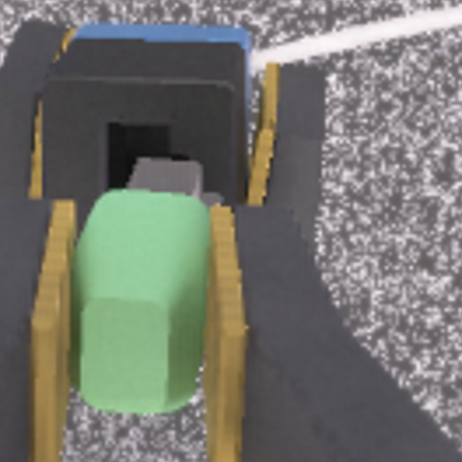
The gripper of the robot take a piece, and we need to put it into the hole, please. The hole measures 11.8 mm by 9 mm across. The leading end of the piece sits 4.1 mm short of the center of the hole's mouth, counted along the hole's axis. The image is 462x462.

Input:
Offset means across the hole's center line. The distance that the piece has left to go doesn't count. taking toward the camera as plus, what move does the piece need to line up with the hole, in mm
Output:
+1 mm
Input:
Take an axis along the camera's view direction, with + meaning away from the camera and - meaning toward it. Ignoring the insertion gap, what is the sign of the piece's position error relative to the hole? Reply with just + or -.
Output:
+
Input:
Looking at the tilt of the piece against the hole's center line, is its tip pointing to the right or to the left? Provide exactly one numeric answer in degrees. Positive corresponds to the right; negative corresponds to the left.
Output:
0
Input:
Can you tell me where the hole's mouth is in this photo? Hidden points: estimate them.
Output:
[137, 175]
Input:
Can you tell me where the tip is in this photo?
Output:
[168, 211]
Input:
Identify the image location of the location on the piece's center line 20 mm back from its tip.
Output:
[143, 292]
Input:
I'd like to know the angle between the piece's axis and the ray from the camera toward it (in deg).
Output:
23
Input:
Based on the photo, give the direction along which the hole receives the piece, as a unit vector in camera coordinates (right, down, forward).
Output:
[0.11, -0.22, 0.97]
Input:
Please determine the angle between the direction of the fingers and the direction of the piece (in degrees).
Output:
7
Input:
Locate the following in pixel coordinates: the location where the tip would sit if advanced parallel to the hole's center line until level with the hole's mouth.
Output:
[173, 197]
